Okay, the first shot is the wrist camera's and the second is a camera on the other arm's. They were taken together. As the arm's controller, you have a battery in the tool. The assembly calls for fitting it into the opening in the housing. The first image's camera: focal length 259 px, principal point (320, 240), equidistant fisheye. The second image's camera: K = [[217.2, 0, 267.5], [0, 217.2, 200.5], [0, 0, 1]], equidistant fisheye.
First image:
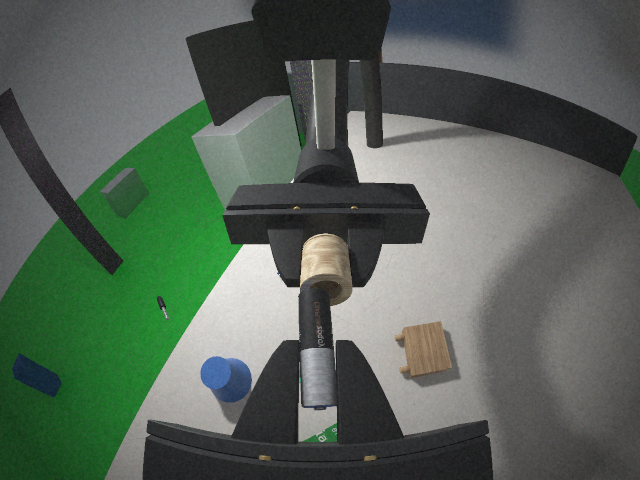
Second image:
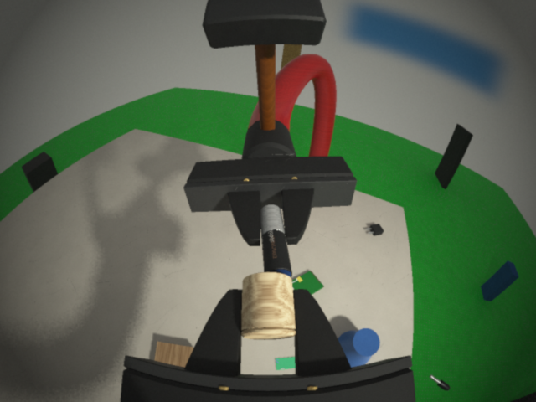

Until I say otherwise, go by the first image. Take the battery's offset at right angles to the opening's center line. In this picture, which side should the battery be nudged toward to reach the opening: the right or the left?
It should be nudged toward the right.
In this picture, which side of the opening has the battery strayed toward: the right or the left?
It has strayed toward the left.
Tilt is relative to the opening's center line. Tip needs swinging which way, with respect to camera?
Away from the camera.
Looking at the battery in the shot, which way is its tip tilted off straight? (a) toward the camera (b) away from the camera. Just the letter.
a
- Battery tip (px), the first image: (313, 295)
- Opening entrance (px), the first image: (326, 291)
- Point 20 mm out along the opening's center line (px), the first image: (327, 329)
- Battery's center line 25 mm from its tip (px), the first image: (316, 347)
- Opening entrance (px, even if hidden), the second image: (267, 281)
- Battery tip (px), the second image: (278, 276)
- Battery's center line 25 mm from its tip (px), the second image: (273, 240)
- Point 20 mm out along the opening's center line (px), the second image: (266, 247)
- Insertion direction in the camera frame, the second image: [0.03, 0.74, -0.67]
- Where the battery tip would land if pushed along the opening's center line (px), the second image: (278, 280)
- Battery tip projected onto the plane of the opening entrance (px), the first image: (313, 291)
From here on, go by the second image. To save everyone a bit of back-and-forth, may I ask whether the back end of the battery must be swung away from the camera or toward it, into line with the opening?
Toward
